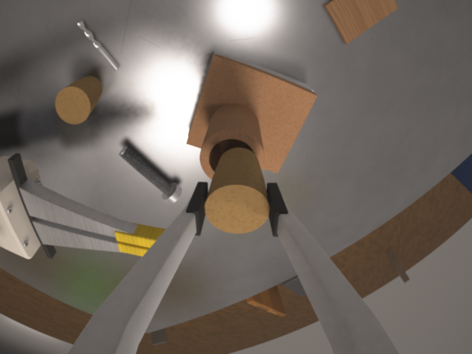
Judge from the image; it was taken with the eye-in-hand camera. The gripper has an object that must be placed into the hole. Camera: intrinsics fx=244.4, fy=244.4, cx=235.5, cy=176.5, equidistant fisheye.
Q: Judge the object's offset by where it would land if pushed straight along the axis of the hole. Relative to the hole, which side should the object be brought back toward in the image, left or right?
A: Left

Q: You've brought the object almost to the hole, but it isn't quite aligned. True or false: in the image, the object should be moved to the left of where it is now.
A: True
